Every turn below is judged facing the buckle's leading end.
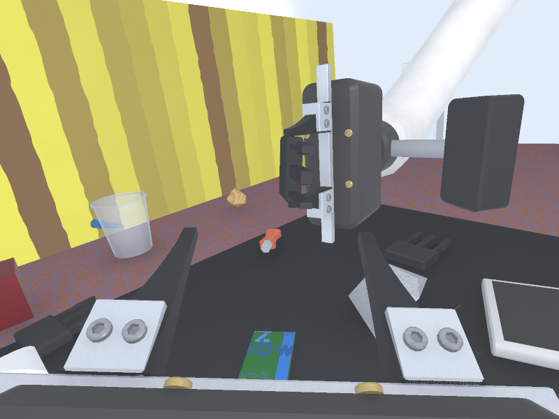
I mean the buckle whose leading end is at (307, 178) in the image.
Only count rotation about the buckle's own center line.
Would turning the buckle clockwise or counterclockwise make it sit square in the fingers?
Counterclockwise
